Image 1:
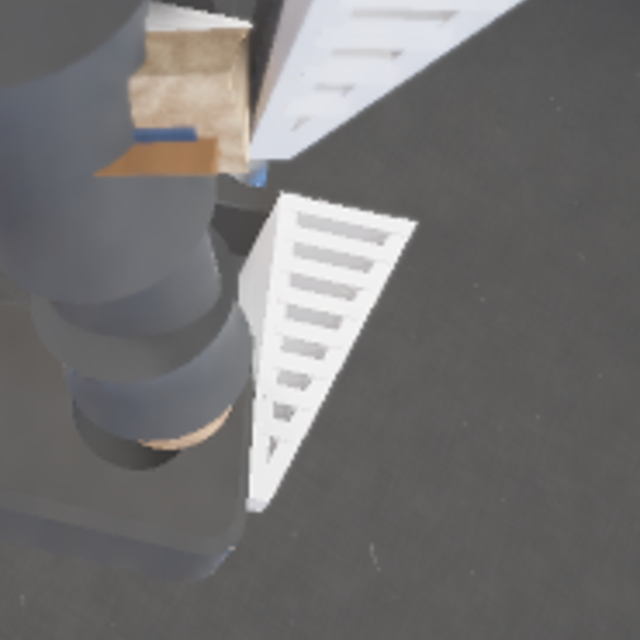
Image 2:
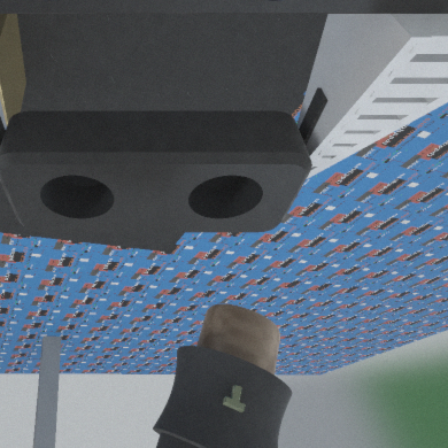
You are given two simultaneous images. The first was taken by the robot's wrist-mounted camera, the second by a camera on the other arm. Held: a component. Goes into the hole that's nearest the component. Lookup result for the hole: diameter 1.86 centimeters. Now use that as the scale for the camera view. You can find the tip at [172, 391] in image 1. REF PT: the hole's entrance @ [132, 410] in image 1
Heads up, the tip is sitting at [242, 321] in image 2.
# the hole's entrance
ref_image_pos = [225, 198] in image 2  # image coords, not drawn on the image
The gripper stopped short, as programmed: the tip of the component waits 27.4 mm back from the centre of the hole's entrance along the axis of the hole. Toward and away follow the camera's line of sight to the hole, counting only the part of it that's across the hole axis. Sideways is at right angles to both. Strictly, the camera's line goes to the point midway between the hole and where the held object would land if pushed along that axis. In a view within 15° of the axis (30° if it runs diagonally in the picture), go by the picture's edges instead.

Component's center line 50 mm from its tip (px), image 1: [80, 158]
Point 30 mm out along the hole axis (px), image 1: [173, 318]
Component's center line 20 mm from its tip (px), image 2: [220, 420]
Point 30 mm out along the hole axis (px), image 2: [247, 319]
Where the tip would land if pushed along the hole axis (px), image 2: [224, 218]
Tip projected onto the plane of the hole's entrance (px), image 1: [133, 469]
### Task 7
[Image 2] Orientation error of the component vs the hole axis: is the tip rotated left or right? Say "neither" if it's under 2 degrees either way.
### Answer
Right
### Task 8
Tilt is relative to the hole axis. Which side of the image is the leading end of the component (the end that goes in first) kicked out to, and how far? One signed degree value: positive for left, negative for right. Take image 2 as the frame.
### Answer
-22°
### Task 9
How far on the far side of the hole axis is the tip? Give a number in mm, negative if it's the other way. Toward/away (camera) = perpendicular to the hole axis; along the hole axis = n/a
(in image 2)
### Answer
9.1
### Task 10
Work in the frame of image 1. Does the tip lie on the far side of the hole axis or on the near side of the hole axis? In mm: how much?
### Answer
Near side, 8.3 mm
